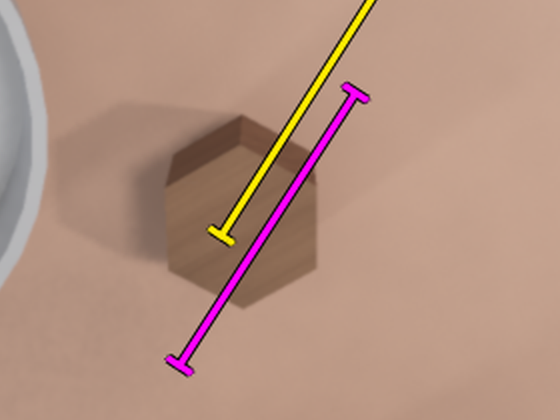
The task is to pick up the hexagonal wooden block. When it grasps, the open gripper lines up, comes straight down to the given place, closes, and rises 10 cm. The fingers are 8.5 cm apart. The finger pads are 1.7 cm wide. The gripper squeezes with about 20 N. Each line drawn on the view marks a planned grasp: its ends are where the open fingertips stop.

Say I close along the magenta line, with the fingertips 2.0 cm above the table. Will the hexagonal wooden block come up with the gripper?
Yes
